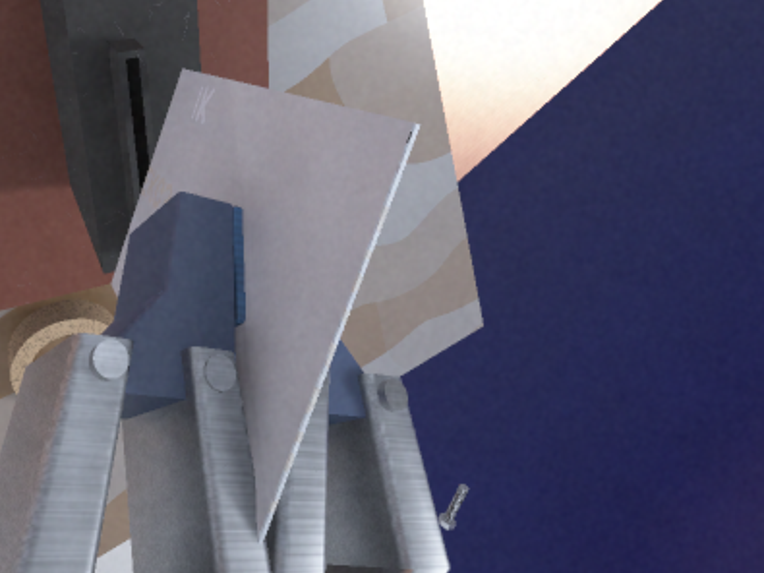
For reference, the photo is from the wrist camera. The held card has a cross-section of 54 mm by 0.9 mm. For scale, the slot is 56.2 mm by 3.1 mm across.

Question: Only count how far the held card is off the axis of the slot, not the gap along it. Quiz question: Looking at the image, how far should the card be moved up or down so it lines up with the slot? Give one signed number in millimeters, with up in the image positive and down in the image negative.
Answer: -1.1 mm
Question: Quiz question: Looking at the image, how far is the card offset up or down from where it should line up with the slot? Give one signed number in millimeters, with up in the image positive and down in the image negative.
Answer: +1.1 mm
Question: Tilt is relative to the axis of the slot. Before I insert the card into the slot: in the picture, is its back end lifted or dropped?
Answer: Lifted
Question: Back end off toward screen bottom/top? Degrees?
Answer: Toward screen top, 12°
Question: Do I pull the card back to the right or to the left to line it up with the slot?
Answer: right
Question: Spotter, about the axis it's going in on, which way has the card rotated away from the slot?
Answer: Clockwise
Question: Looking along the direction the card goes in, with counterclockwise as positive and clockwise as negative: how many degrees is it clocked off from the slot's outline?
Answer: -27°
